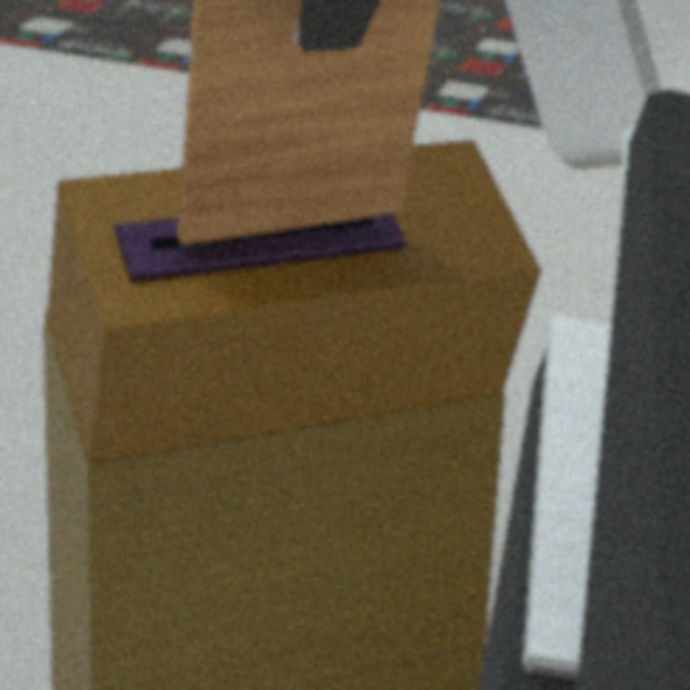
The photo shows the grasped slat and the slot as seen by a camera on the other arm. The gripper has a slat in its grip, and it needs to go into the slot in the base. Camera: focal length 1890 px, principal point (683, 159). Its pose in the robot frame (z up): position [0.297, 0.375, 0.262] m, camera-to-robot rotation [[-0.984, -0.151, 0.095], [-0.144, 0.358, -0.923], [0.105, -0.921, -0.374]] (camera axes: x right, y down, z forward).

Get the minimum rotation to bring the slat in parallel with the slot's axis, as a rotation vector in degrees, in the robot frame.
[2, -2, 1]
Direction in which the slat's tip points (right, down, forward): [-0.22, 0.72, 0.65]
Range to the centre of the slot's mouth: 34.0 cm
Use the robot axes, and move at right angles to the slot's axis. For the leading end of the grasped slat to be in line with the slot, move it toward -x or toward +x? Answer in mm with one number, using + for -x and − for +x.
-4
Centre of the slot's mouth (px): (264, 231)
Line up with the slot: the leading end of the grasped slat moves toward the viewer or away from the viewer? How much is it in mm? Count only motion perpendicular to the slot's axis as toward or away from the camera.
1 mm toward
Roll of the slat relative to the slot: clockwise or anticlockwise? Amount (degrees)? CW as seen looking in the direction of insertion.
0°
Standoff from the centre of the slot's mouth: 3 mm
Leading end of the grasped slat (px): (292, 222)
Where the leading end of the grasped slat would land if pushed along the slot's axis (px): (290, 233)
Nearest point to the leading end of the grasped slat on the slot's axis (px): (266, 220)
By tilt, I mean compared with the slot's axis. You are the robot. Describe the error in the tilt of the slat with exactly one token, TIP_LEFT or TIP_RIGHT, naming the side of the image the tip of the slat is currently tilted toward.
TIP_RIGHT
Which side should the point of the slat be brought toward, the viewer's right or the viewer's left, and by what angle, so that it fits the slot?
The viewer's left, 3°
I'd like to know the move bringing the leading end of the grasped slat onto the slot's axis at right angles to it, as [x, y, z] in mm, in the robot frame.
[4.0, 1.8, 0.4]
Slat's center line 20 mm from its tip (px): (302, 139)
